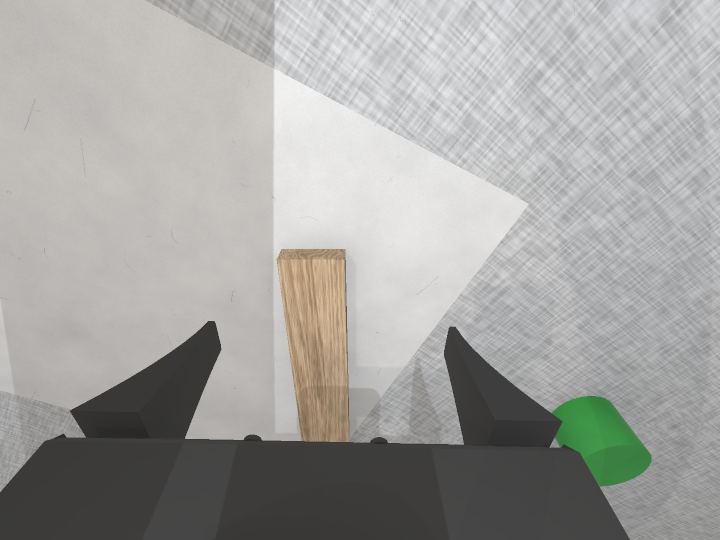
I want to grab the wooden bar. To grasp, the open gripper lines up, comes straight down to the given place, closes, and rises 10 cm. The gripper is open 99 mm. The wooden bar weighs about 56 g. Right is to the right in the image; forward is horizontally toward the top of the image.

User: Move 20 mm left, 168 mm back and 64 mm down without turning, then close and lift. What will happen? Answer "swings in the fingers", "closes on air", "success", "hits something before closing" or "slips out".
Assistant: success
